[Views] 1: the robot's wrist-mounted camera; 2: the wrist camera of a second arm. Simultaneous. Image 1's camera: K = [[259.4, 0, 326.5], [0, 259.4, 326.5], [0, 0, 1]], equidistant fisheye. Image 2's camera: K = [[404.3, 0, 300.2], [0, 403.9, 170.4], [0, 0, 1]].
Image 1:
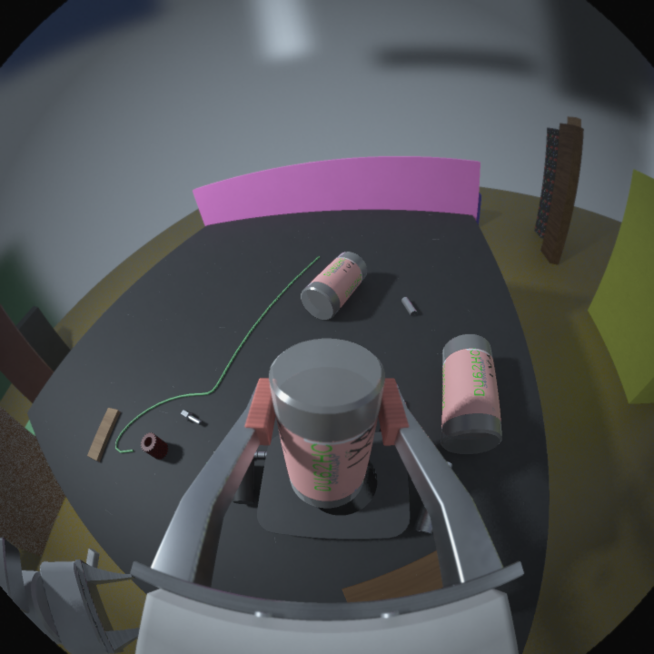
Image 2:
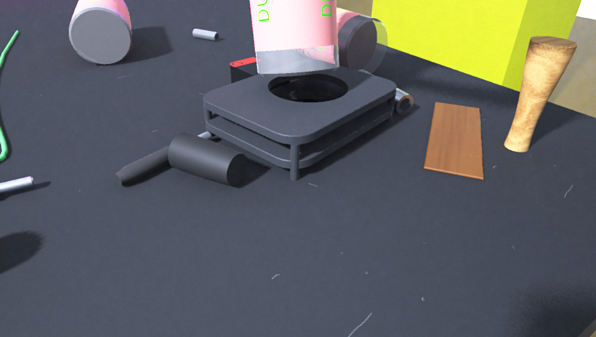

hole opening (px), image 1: (341, 481)
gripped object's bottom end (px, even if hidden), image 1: (327, 476)
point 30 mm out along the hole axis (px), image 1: (336, 471)
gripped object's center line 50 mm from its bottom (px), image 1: (327, 437)
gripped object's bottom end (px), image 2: (298, 72)
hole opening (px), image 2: (308, 86)
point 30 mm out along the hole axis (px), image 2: (309, 41)
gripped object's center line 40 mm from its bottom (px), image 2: (293, 6)
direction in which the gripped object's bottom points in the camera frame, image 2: [0.08, 0.95, 0.31]
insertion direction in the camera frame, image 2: [-0.02, 0.84, 0.55]
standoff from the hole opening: 12 mm
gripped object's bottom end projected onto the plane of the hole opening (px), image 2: (298, 89)
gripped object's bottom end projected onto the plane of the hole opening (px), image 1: (329, 480)
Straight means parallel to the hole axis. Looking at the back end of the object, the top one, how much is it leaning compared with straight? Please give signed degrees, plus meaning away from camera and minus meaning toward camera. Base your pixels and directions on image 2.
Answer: +15°
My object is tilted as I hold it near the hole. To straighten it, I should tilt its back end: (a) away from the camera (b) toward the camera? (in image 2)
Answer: b
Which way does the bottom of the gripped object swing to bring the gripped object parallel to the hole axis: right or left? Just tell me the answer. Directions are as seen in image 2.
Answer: left
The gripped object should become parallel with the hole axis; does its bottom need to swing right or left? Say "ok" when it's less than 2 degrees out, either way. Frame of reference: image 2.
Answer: left
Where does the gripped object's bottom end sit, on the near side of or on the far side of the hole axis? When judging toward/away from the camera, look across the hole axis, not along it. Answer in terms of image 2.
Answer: near side
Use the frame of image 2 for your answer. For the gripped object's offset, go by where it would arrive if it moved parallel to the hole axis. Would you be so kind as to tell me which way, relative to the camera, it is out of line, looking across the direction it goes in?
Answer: Toward the camera
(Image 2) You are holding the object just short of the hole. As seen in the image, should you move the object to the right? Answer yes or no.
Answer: Yes
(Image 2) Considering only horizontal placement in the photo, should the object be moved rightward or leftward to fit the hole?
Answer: It should be moved rightward.
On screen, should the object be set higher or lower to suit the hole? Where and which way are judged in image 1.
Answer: lower
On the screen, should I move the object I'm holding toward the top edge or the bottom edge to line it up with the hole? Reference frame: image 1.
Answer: bottom
